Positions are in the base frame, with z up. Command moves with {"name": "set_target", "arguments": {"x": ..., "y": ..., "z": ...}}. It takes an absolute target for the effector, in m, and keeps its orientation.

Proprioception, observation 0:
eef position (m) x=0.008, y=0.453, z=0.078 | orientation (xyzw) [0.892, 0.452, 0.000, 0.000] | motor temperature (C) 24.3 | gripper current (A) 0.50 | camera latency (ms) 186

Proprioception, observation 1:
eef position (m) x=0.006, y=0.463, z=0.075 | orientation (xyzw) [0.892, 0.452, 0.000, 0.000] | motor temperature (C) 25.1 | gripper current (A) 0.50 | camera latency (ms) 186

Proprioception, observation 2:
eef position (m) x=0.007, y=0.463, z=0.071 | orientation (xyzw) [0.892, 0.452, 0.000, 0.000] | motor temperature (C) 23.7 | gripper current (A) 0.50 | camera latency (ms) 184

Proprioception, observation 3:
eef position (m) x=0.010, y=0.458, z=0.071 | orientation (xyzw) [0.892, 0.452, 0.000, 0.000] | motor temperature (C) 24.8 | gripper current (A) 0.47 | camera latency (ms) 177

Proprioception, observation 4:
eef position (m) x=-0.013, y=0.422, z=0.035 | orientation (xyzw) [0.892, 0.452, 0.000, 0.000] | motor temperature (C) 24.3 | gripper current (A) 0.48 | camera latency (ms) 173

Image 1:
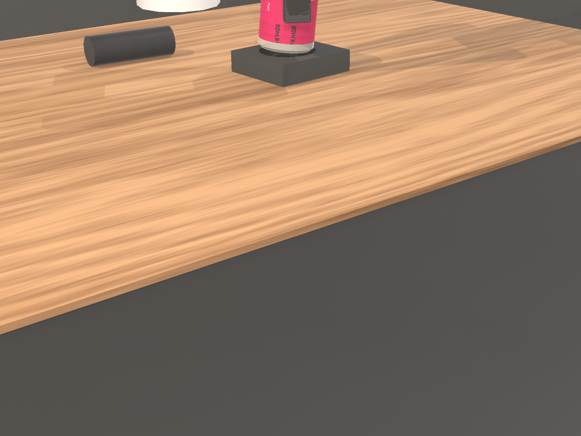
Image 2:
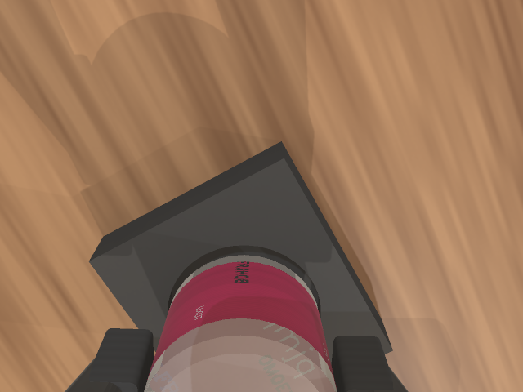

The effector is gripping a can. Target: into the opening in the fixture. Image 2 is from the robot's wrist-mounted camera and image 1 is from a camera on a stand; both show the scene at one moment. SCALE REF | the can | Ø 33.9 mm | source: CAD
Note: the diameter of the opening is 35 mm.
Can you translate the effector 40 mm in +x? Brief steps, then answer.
Now at x=-0.013, y=0.422, z=0.035
Move by x=0.040, y=0.000, z=0.000
x: -0.013 + 0.040 = 0.027
y: 0.422 + 0.000 = 0.422
z: 0.035 + 0.000 = 0.035
Answer: {"name": "set_target", "arguments": {"x": 0.027, "y": 0.422, "z": 0.035}}
